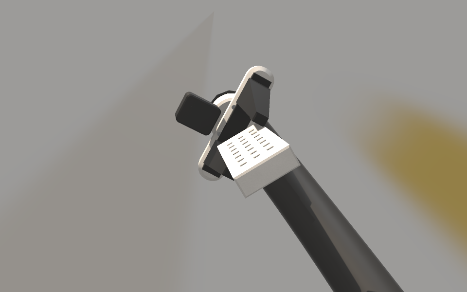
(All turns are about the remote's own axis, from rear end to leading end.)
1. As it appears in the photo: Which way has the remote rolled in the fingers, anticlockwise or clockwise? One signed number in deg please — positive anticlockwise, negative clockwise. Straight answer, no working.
-32
